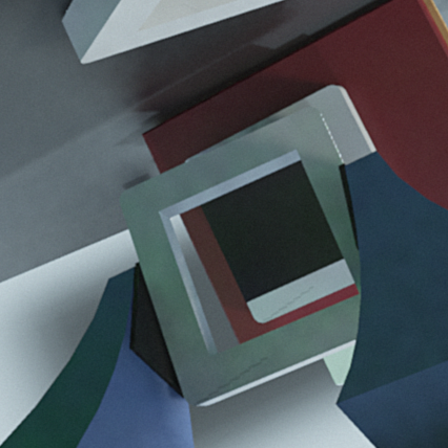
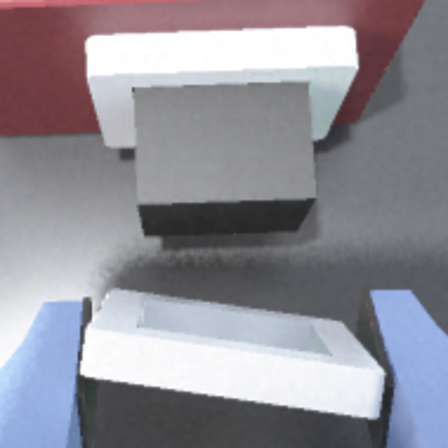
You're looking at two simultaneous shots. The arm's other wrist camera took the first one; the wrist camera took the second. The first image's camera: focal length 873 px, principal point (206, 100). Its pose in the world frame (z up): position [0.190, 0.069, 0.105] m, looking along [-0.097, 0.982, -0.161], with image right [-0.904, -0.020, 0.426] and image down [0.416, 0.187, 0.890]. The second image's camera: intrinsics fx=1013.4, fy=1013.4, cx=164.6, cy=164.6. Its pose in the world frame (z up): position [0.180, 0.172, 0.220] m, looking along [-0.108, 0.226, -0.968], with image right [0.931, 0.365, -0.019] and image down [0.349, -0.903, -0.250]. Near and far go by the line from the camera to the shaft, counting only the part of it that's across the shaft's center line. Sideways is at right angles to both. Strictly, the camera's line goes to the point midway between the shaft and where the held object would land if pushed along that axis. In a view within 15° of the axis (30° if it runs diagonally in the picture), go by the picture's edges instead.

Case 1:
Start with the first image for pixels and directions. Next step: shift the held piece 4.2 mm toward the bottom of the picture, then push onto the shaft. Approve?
Not yet. That move goes the wrong way. Tilt the held piece's back end 15° toward the bottom of the picture and 11° further from the camera, pivoting on its leading end. Shift the held piece 4.2 mm toward the top of the picture. Then push it straight on.
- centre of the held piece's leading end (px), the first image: (262, 256)
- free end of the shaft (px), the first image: (274, 215)
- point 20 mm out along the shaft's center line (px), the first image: (230, 234)
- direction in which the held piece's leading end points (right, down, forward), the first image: [0.29, 0.32, 0.90]
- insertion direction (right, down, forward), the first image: [0.34, 0.01, 0.94]
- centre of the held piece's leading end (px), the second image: (230, 324)
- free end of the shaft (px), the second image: (223, 219)
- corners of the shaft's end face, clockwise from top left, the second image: (136, 204), (316, 198), (297, 231), (143, 237)
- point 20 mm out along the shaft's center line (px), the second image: (231, 394)
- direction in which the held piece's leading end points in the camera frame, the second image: [0.14, -0.99, -0.02]
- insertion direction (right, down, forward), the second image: [-0.03, -0.97, 0.25]
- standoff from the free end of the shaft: 12.6 mm
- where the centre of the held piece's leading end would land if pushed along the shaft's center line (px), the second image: (225, 211)
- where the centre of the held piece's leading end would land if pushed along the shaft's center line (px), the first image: (286, 242)
